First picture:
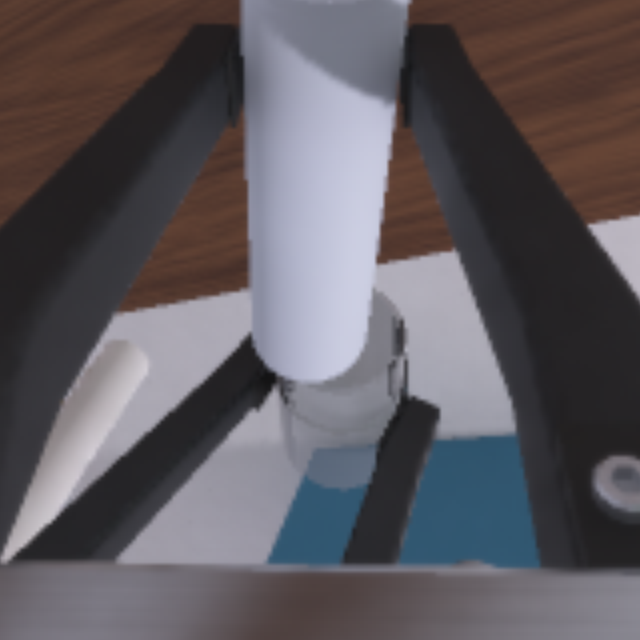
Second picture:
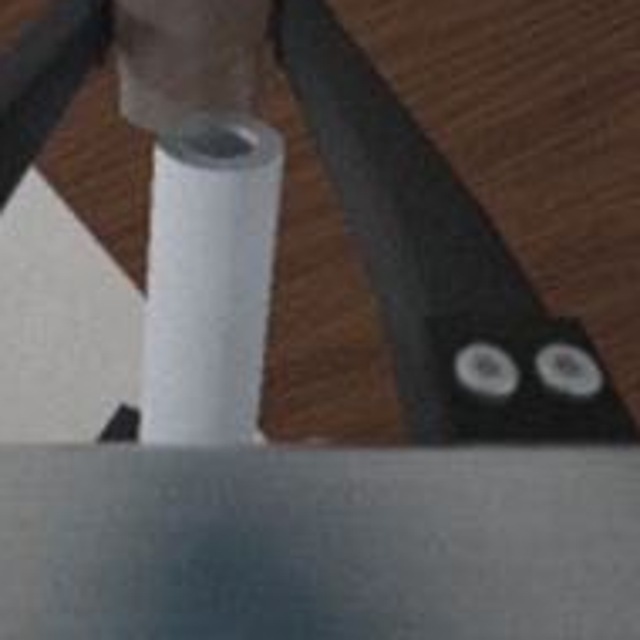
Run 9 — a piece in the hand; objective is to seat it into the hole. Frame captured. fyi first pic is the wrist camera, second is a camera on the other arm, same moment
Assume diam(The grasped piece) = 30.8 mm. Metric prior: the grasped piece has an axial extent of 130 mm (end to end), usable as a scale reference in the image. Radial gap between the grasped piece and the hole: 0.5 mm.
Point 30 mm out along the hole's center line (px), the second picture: (195, 209)
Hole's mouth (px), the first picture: (342, 334)
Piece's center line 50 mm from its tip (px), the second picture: (206, 317)

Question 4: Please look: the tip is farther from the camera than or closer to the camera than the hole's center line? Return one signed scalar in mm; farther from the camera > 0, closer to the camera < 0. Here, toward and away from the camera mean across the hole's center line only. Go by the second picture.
-6
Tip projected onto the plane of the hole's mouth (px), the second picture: (220, 113)
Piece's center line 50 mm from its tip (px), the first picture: (314, 215)
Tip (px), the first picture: (309, 327)
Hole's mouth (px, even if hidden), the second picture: (193, 102)
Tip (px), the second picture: (220, 140)
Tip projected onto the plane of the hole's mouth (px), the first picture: (310, 342)

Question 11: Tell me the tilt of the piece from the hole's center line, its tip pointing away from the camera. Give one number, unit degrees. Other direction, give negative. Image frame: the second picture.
1
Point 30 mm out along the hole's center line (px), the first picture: (341, 267)

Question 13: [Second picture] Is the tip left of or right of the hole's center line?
Right
